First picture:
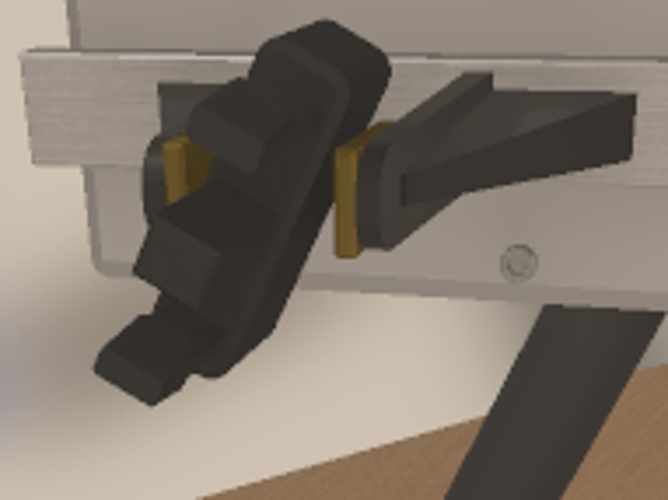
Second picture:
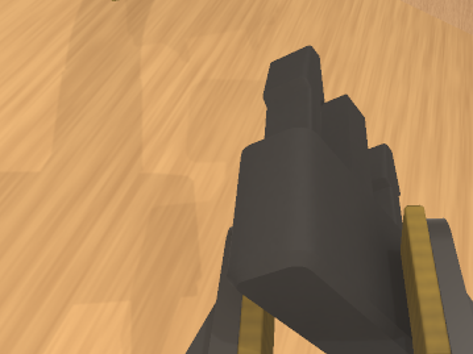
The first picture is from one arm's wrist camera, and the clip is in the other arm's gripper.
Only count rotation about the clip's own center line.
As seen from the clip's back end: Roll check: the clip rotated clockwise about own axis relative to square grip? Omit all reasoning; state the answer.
no
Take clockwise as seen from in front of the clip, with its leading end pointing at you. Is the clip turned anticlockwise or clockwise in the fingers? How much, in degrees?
27.2 deg clockwise
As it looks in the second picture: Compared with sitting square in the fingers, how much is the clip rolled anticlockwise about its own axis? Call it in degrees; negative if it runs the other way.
27.2
